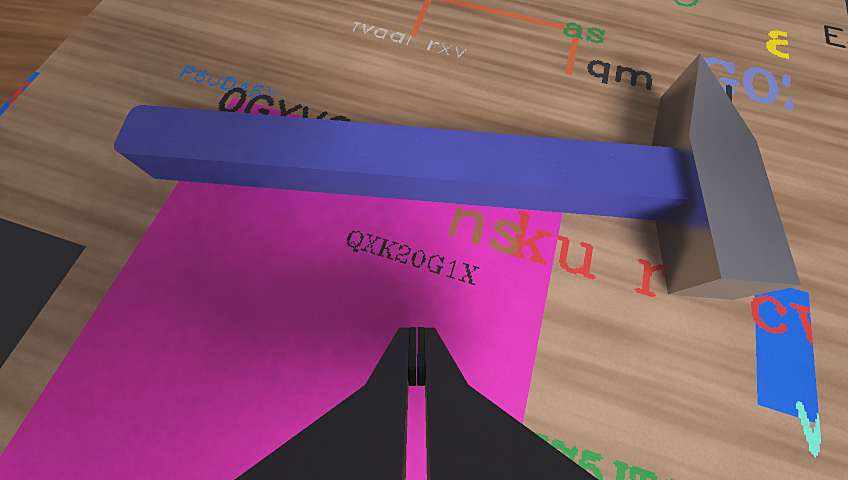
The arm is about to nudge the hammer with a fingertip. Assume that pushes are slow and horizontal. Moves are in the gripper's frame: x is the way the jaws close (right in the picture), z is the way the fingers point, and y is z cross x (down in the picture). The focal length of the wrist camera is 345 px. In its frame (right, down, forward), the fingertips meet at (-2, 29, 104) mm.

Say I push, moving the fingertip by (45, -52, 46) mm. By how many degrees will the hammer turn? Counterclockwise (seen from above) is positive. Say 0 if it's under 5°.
-23

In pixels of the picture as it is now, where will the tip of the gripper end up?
(536, 142)

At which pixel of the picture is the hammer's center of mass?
(665, 187)

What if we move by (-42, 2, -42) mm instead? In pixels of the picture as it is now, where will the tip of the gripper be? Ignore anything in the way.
(194, 476)
